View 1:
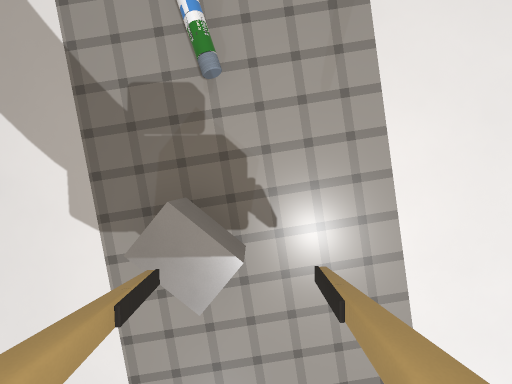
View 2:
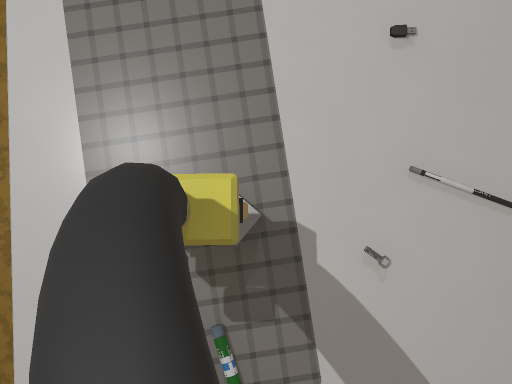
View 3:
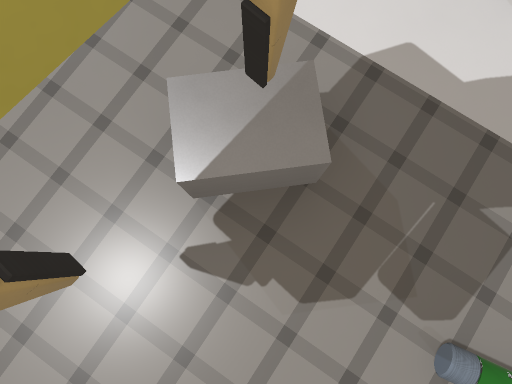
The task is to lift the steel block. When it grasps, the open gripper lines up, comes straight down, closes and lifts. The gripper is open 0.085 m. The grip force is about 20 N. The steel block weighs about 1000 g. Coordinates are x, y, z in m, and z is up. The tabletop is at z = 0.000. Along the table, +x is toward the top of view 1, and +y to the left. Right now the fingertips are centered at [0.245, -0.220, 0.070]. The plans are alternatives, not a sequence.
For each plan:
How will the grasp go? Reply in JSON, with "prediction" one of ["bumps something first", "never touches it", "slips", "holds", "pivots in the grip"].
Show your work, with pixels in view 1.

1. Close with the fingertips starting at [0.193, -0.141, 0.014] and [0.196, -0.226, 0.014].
Open fingertips: [145, 309] and [251, 306]
Their height above the table: 0.014 m
Way in: clear.
Between the pads: nothing. They close 0.005 m to the side of it.
Answer: {"prediction": "never touches it"}

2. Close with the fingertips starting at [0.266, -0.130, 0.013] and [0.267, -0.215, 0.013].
Open fingertips: [129, 220] and [236, 218]
Their height above the table: 0.013 m
Way in: clear.
The fingers overlap it by 0.028 m from their tips.
They meet a corner or a slope.
That's too steep for friction to hold.
Answer: {"prediction": "slips"}

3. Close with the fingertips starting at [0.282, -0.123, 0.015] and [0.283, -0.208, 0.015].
Open fingertips: [119, 200] and [228, 198]
Their height above the table: 0.015 m
Way in: clear.
The fingers overlap it by 0.026 m from their tips.
They meet a corner or a slope.
That's too steep for friction to hold.
Answer: {"prediction": "slips"}
